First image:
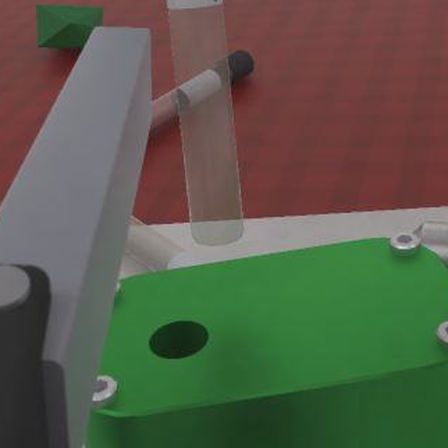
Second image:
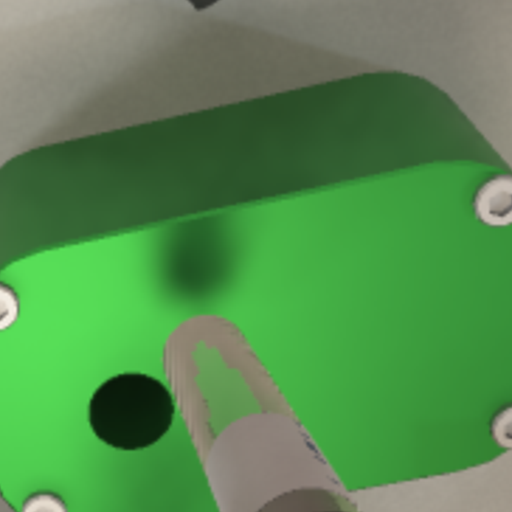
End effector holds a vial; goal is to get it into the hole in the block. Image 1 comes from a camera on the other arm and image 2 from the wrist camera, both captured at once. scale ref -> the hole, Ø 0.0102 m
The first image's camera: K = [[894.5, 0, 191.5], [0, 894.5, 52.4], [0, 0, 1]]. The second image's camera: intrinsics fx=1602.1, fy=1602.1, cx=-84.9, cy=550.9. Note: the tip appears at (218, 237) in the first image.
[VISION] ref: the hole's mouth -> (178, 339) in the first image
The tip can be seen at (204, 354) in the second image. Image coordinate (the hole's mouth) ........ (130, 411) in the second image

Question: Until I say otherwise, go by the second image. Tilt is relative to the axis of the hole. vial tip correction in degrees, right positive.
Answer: 3

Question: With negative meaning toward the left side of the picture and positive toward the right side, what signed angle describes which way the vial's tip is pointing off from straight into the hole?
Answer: -3°

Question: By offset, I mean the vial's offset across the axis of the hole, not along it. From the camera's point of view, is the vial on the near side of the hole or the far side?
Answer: The near side.

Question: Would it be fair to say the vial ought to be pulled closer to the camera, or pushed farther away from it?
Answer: pushed

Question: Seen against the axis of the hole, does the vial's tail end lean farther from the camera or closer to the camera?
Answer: closer

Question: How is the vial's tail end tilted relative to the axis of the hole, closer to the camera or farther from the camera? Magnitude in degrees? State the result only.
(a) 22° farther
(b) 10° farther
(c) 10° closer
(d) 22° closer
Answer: c

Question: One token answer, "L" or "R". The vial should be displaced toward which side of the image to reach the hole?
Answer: L

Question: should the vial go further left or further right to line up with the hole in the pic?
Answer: further left
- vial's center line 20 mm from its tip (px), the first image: (207, 126)
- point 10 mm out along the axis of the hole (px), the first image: (169, 288)
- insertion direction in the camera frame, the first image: [0.14, 0.94, 0.32]
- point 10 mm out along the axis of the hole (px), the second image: (135, 449)
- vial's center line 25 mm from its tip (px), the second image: (236, 415)
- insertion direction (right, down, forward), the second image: [0.06, -0.51, 0.86]
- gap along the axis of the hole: 12 mm
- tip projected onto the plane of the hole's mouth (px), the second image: (194, 313)
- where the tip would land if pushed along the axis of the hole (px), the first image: (227, 294)
